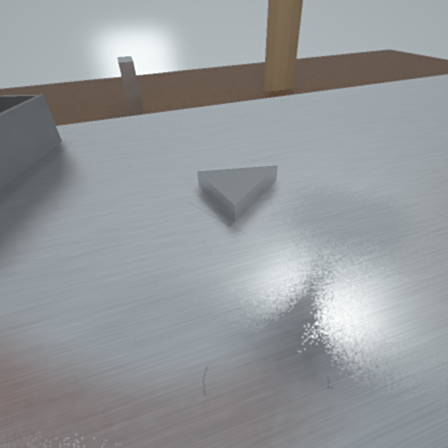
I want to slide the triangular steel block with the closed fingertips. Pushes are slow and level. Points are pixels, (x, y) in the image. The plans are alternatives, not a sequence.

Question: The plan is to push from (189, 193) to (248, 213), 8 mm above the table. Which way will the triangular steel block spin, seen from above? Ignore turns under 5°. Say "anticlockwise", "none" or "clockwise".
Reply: anticlockwise

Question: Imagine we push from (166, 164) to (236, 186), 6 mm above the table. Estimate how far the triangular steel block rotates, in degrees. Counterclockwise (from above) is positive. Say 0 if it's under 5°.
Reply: 28

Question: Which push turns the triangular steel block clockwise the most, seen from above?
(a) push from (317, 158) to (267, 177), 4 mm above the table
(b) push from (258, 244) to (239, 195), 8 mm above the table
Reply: (b)

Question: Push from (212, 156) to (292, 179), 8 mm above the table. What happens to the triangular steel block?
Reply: It slides, and turns clockwise by about 25° (seen from above).

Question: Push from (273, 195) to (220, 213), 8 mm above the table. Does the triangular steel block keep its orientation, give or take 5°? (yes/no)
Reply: no

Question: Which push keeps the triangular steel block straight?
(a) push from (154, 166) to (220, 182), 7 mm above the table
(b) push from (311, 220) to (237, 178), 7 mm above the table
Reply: (a)
